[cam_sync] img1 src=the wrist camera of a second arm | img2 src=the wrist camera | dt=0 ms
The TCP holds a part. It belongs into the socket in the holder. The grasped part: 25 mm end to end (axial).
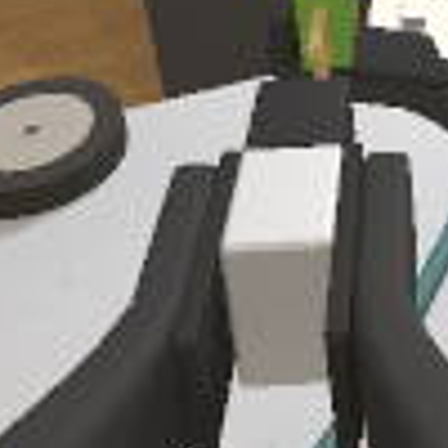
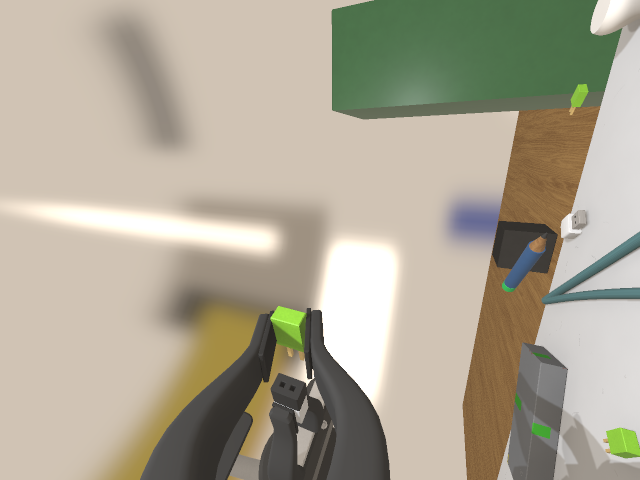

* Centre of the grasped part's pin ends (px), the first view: (317, 73)
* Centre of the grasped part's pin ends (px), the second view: (296, 356)
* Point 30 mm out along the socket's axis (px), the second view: (278, 346)

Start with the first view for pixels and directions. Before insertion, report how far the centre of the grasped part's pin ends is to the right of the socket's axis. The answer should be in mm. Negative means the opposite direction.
-0.4

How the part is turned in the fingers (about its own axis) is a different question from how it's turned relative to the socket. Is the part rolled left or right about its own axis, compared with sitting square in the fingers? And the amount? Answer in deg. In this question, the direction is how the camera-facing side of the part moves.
Left, 23°
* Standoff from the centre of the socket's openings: 23.8 mm
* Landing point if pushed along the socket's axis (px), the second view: (301, 386)

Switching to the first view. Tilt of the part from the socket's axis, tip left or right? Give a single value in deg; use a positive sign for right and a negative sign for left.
0

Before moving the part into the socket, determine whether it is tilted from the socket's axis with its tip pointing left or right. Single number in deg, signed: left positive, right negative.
0
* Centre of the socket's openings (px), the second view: (287, 386)

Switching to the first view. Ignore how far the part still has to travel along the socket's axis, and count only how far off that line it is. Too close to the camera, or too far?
Too far.

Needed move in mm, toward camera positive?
6.6 mm
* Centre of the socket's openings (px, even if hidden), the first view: (310, 141)
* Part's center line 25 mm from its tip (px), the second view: (288, 315)
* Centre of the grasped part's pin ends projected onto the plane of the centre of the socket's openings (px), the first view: (297, 199)
